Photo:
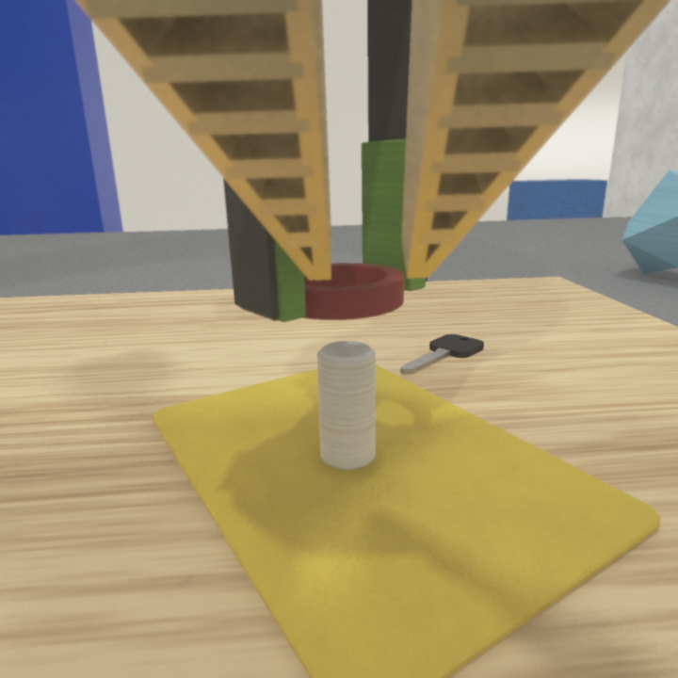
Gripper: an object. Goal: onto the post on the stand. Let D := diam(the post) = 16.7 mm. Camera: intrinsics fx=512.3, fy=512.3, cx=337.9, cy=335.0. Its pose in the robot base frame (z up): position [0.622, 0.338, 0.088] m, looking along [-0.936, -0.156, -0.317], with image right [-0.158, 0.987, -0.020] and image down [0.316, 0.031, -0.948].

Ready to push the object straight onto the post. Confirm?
Yes. It's lined up and straight, so slide it straight on.

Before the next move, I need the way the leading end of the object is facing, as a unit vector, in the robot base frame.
[0.00, 0.00, -1.00]

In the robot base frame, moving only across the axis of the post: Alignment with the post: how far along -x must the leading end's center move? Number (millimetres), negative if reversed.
-2.9

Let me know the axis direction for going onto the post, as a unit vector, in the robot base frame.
[0.00, 0.00, -1.00]

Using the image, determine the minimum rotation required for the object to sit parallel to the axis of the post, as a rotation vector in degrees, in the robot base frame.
[0, 0, 0]

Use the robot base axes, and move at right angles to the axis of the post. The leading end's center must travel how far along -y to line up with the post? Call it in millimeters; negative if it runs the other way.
-2.6
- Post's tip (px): (346, 348)
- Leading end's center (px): (337, 301)
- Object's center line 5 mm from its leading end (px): (337, 284)
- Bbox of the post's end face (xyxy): [322, 340, 370, 357]
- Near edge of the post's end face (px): (346, 357)
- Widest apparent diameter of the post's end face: 48 px
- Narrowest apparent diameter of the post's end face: 17 px
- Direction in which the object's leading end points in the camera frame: [0.02, 0.95, 0.32]
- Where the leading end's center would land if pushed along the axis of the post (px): (338, 344)
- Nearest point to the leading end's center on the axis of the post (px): (345, 304)
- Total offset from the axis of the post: 3.9 mm
